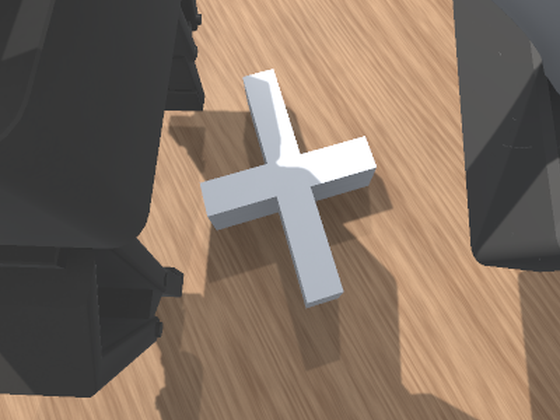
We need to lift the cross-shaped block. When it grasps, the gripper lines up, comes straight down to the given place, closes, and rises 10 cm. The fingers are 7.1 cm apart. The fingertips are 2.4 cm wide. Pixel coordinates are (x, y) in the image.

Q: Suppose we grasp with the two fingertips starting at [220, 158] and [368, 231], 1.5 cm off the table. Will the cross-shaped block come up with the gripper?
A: Yes
